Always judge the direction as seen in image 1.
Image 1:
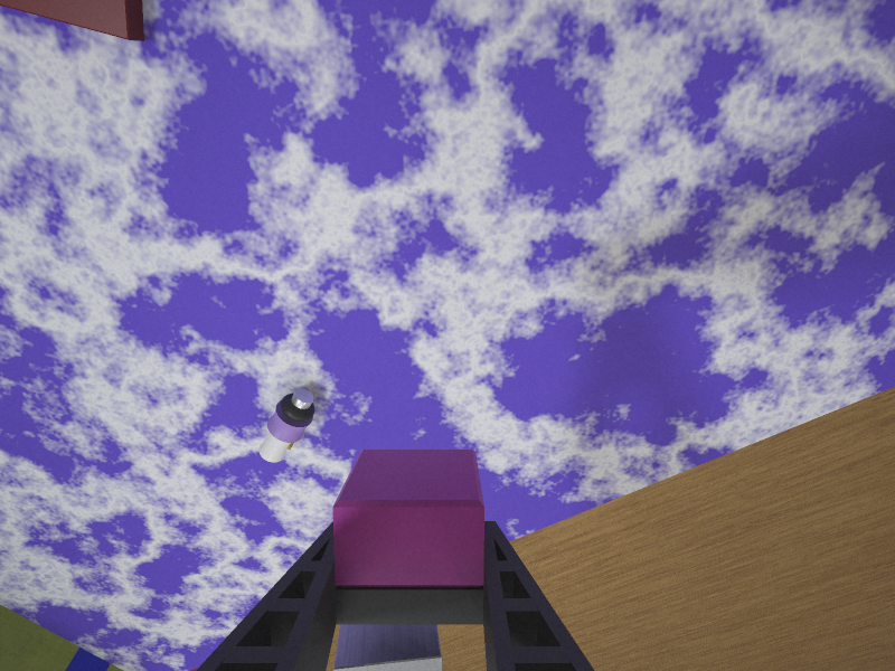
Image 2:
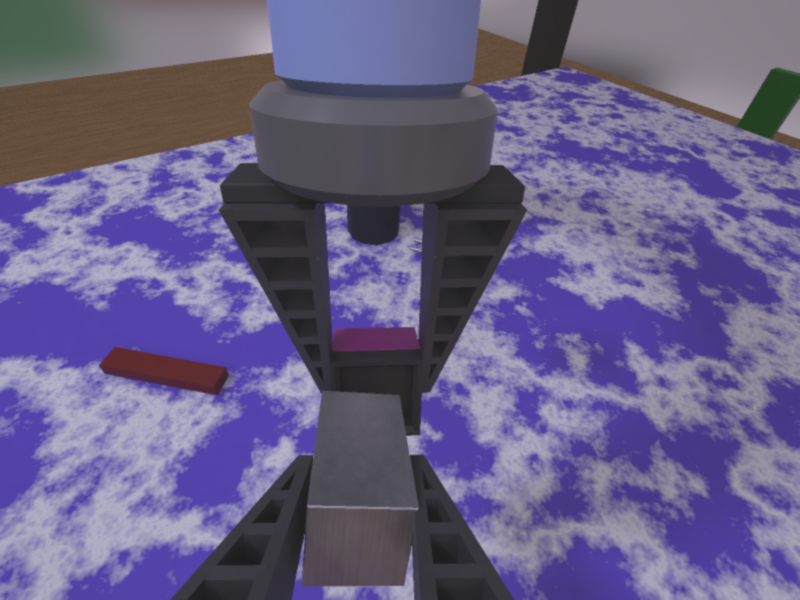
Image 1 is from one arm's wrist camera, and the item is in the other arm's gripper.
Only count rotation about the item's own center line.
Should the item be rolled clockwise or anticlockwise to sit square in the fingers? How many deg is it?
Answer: Clockwise, 6.8°
